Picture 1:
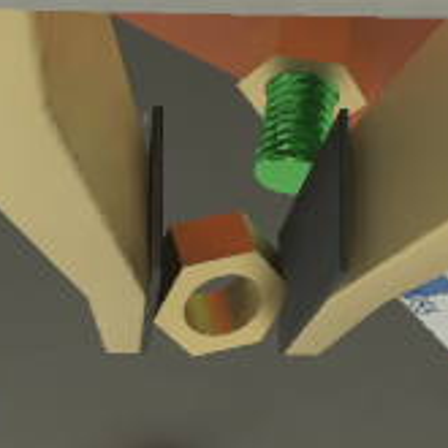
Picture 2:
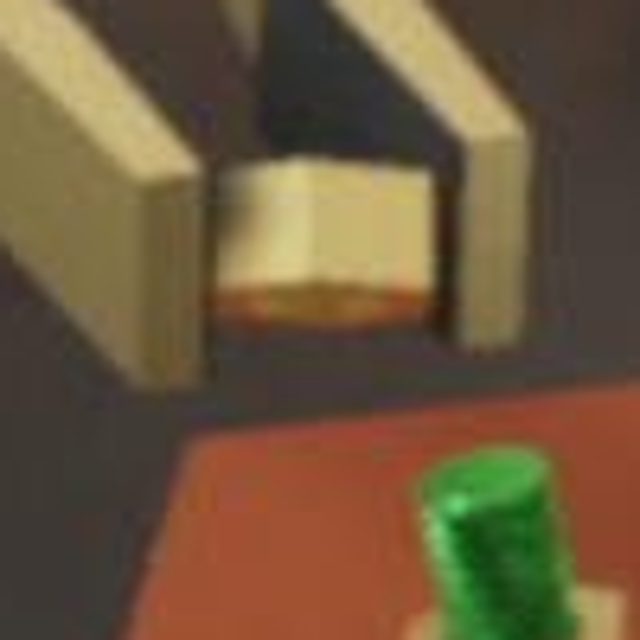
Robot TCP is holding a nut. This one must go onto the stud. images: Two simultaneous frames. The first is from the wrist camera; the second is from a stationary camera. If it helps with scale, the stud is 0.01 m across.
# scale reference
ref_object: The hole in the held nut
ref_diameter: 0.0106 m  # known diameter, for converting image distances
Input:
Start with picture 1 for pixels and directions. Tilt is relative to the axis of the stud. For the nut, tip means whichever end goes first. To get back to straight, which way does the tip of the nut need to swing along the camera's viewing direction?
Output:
Toward the camera
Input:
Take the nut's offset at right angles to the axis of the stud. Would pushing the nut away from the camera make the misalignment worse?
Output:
No
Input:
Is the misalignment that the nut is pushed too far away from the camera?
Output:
No
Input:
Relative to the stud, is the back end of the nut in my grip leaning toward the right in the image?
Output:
Yes
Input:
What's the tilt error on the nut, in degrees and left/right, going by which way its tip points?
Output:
20.5° left
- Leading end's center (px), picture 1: x=208, y=263
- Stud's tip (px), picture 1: x=287, y=177
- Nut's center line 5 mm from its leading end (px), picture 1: x=217, y=288
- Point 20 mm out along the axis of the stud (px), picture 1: x=265, y=311
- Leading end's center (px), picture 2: x=318, y=304
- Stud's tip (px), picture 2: x=481, y=475
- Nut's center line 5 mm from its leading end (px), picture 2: x=318, y=235
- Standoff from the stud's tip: 16 mm
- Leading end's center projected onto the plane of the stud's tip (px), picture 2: x=359, y=501
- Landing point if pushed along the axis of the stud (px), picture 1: x=227, y=158
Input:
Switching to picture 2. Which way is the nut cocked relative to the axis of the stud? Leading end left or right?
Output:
Left
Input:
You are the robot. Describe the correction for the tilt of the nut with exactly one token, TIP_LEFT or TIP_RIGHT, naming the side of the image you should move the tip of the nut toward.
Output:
TIP_RIGHT
